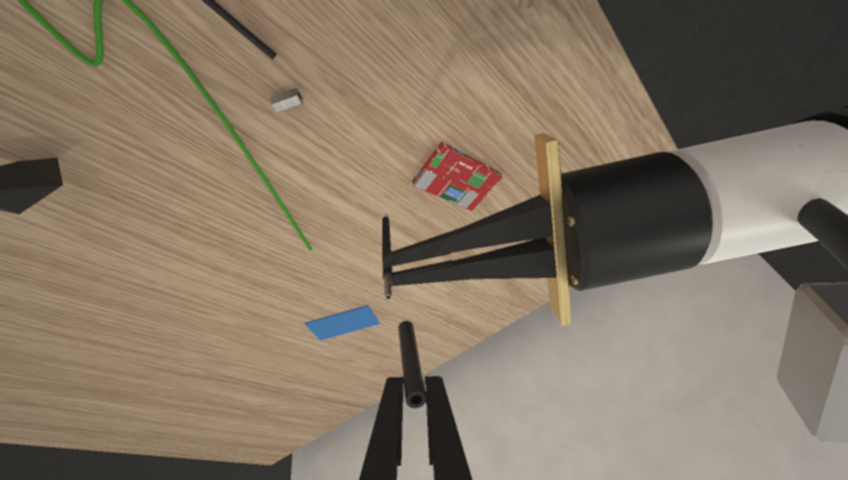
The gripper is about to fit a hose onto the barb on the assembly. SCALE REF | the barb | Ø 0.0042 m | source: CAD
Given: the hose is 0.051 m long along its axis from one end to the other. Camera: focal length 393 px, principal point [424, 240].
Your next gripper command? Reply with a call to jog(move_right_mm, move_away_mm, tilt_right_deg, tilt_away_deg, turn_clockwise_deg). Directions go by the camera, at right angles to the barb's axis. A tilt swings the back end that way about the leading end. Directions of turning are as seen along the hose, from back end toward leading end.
jog(-7.7, -13.3, -1, 4, 0)
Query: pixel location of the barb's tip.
[388, 297]
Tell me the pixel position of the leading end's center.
[405, 327]
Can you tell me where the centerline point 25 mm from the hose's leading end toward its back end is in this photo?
[410, 358]
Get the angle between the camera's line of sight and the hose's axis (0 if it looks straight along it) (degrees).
33°
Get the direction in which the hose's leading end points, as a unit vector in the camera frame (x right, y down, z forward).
[-0.12, -0.34, 0.93]
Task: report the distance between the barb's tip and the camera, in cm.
20.0 cm
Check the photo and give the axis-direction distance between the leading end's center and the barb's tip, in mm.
8 mm
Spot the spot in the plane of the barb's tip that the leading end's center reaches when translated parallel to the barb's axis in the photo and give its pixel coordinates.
[404, 318]
